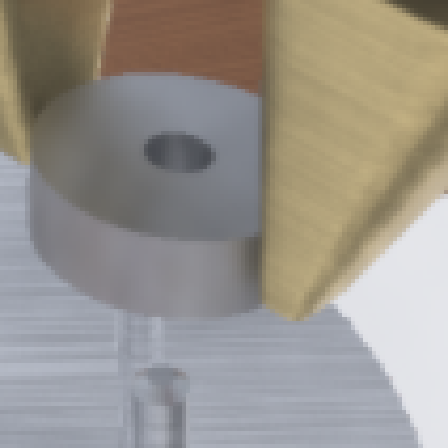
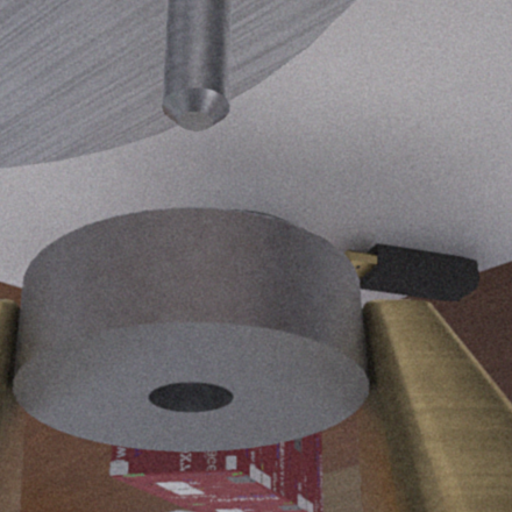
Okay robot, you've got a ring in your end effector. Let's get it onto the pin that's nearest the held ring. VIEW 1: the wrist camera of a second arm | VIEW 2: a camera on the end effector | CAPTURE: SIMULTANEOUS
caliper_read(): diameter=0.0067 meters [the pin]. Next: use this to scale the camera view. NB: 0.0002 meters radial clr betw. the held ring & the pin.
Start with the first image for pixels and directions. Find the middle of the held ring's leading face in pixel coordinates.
[170, 233]

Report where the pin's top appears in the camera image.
[161, 375]

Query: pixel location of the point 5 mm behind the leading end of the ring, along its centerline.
[175, 192]

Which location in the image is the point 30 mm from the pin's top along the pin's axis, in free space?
[160, 148]

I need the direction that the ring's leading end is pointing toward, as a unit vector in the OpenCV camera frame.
[-0.15, 0.66, 0.73]

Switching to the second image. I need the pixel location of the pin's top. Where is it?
[195, 121]

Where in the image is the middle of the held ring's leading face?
[190, 295]

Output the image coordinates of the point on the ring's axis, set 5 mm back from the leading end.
[190, 347]

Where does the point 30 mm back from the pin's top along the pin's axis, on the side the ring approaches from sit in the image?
[184, 420]

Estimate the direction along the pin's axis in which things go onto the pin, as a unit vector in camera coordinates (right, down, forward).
[0.03, -0.93, 0.38]

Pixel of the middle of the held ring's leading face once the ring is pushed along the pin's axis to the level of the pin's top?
[197, 113]

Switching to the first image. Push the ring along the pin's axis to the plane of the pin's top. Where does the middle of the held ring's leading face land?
[170, 369]

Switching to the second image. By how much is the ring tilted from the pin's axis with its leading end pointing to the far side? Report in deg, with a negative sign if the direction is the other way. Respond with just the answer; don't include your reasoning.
5

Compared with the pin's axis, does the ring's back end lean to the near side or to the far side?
near side

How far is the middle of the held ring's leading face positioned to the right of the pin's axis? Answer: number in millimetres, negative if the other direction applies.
0

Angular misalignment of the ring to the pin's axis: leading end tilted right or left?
left

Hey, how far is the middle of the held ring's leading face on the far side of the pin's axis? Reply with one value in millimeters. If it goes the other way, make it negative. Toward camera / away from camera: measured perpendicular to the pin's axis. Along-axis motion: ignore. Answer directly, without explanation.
-1

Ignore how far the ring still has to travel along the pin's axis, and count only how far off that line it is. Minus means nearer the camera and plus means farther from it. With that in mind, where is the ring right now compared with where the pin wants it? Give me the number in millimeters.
-1 mm
